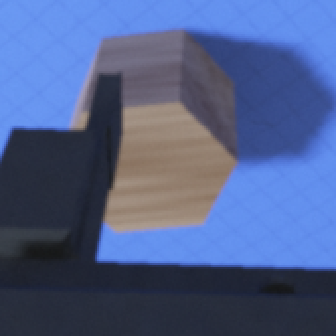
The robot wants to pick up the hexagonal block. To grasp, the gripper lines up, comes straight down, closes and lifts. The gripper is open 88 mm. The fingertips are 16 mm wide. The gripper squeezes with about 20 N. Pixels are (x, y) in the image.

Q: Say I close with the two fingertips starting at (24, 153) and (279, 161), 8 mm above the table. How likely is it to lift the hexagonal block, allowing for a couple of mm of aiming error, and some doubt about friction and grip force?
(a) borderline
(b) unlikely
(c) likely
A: a
